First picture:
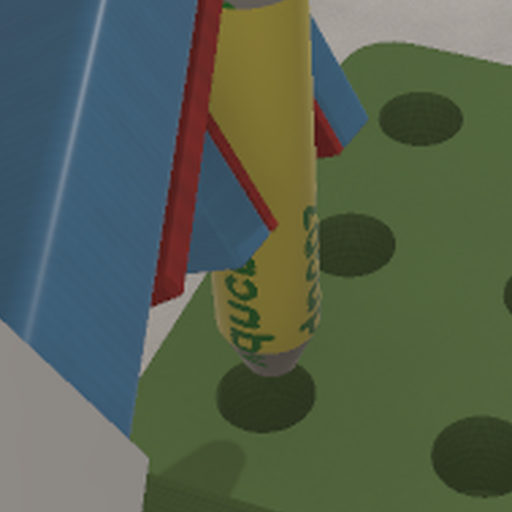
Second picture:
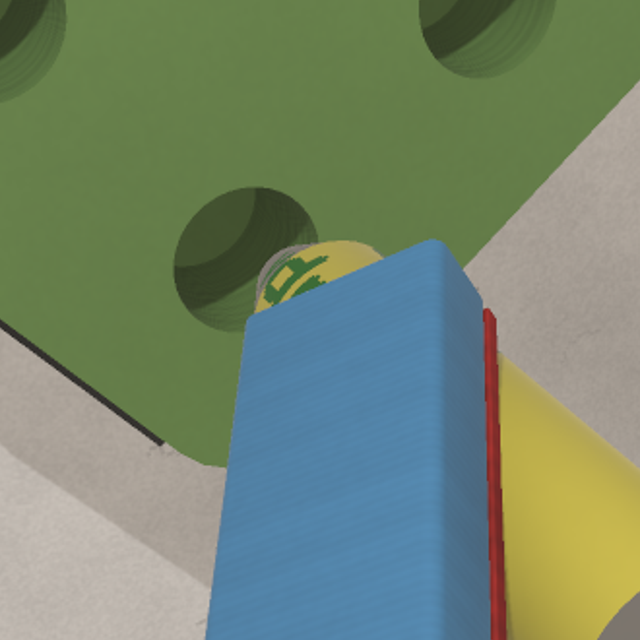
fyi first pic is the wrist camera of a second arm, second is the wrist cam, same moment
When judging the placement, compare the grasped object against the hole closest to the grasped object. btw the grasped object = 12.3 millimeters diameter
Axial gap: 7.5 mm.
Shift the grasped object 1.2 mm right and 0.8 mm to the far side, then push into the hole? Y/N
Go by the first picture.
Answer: No. That move goes the wrong way. Shift the grasped object 1.2 mm left and 0.8 mm to the far side. Then guide it straight in.
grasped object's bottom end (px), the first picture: [271, 357]
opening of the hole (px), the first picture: [265, 394]
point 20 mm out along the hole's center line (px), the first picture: [253, 280]
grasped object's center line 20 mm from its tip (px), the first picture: [262, 234]
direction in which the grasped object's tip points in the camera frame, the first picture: [-0.01, 0.68, 0.73]
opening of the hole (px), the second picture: [247, 261]
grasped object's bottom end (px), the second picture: [295, 284]
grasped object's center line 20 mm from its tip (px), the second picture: [403, 390]
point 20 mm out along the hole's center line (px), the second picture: [346, 363]
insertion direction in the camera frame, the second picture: [-0.45, -0.48, 0.75]
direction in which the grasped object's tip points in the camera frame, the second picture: [-0.44, -0.47, 0.77]
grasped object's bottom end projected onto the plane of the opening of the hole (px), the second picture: [260, 249]
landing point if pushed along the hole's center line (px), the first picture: [275, 397]
